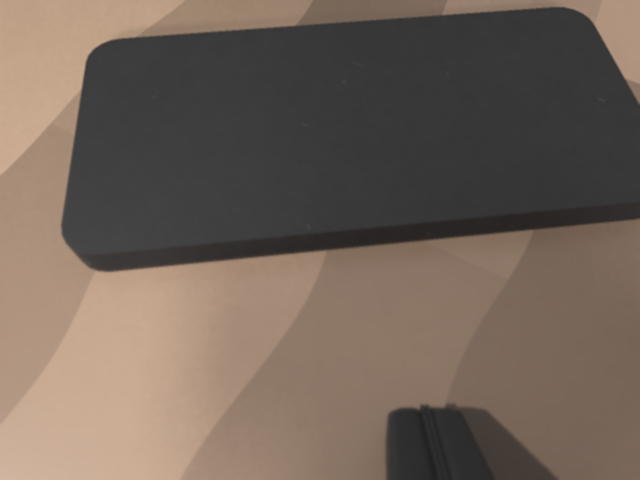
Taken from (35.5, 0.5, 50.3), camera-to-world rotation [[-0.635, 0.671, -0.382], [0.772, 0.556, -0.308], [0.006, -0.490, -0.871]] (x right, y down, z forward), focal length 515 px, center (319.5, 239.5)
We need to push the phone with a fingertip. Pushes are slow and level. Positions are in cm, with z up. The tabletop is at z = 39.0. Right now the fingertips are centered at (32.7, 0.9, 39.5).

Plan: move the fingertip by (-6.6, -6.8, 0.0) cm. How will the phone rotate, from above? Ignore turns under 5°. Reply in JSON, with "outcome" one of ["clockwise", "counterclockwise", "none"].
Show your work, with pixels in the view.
The push goes from (422, 423) to (353, 84).
In the view, it goes mostly up.
The center of mass is at (360, 122).
The push's line passes through the center of mass.
Pushing up, through the center of mass, slides it with almost no turn.
Answer: {"outcome": "none"}

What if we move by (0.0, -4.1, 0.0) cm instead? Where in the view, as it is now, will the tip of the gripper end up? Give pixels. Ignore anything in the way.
(271, 303)

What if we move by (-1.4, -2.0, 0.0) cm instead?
(381, 312)

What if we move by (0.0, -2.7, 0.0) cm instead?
(320, 339)

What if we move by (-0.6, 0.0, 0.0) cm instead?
(437, 400)
